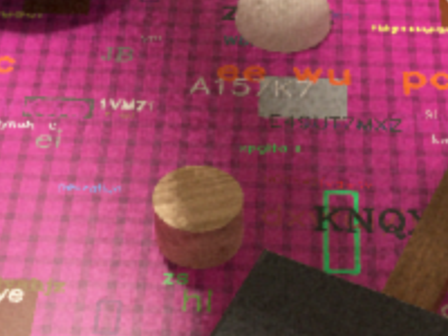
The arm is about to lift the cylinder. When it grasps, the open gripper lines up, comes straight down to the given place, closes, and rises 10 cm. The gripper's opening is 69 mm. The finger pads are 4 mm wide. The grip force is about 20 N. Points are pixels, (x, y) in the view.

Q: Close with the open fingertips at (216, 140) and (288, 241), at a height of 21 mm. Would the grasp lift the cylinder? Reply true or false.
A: false
